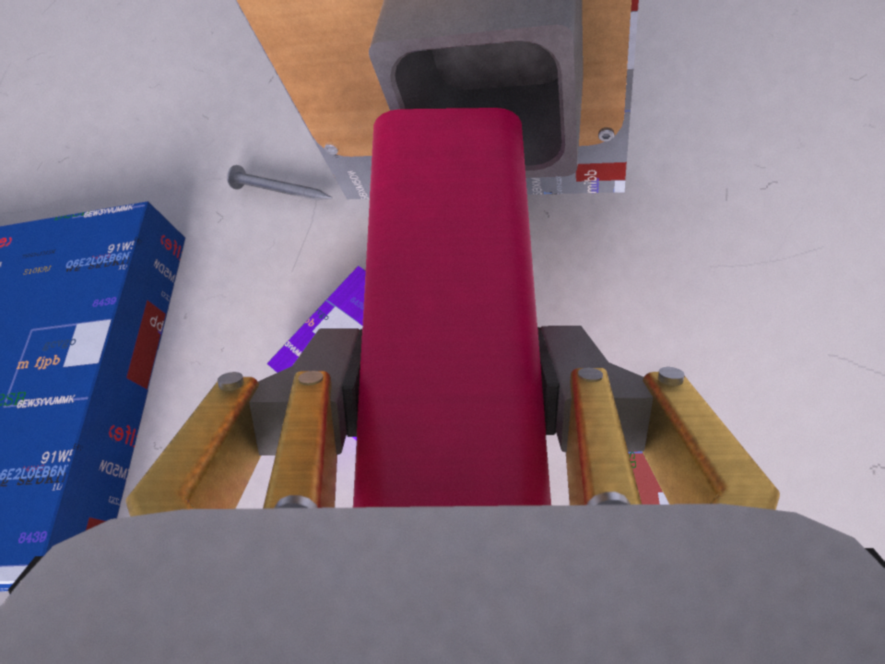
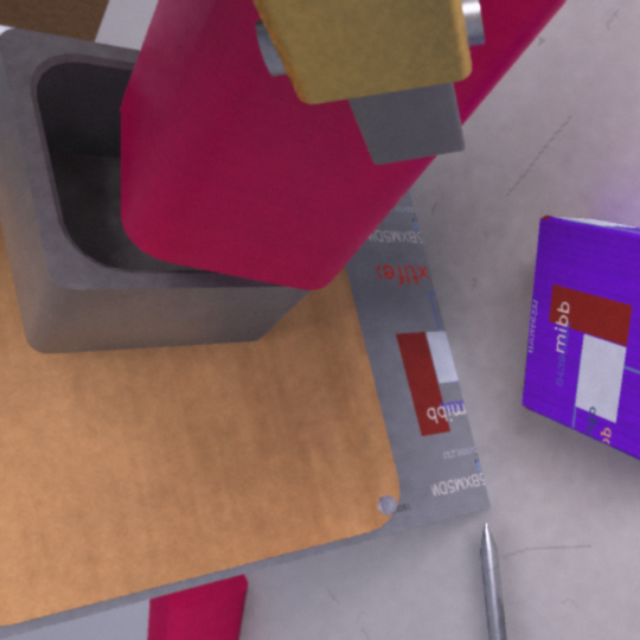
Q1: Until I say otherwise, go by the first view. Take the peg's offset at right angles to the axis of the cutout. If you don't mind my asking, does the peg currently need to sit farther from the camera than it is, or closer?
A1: closer

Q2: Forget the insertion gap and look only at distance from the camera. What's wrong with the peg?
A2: Too far from the camera.

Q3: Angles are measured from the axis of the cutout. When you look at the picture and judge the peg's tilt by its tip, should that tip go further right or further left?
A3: The tip should go further right.

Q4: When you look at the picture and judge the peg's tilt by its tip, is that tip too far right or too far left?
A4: The tip is too far left.

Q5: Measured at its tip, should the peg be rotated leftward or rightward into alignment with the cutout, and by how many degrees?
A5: Rightward, 9°

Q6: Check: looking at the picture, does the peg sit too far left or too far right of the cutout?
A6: Too far left

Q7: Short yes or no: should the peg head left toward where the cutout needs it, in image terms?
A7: No

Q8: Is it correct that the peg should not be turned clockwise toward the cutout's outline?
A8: Yes

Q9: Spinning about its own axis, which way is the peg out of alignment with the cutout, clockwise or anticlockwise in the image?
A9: It's out clockwise.

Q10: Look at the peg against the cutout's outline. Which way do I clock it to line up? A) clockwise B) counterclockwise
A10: B
